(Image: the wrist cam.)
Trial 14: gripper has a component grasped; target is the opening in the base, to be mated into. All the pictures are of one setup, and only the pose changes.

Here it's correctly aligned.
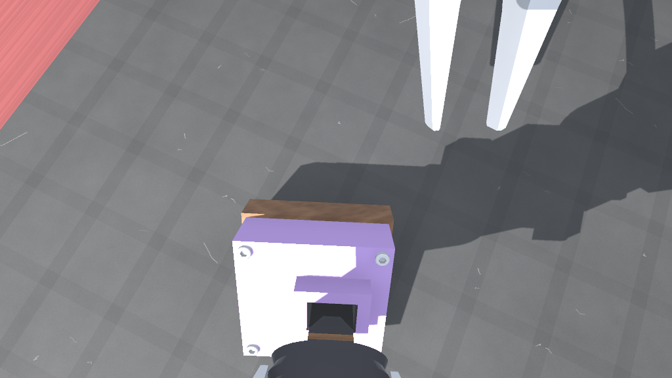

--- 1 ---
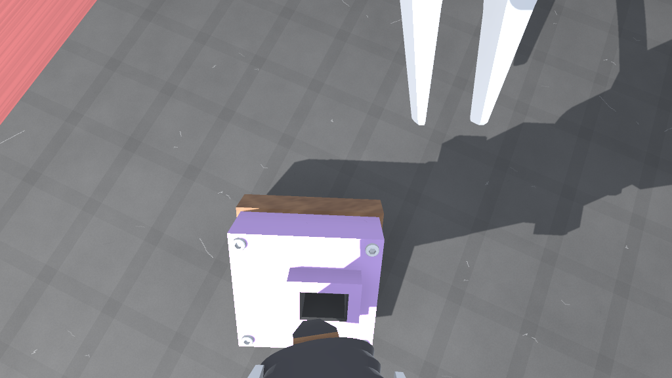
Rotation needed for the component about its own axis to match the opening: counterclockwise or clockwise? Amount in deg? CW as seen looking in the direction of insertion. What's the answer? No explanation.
1 deg clockwise
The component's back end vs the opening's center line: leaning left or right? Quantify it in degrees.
12 deg right
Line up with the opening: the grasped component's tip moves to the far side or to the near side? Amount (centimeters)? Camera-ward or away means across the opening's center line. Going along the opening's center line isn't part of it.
0.28 cm to the near side
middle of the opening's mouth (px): (323, 307)
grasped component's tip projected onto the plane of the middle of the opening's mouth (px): (312, 310)
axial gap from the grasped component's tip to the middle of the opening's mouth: 0.87 cm

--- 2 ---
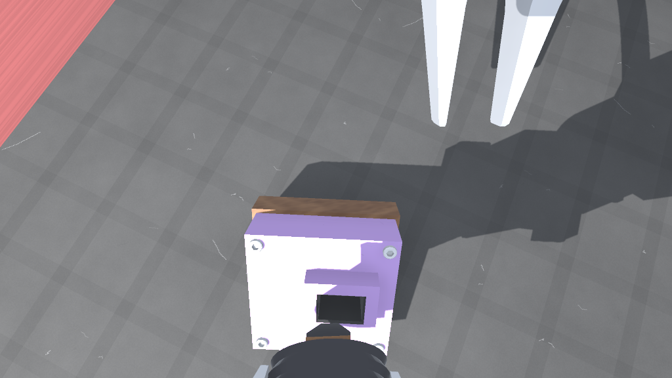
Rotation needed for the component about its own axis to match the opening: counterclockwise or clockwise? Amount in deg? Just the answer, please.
5 deg clockwise
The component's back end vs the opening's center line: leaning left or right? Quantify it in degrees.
1 deg right
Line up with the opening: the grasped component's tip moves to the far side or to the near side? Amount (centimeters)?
0.50 cm to the near side
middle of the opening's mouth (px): (340, 309)
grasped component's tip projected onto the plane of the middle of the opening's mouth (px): (330, 317)
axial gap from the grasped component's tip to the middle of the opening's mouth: 0.68 cm
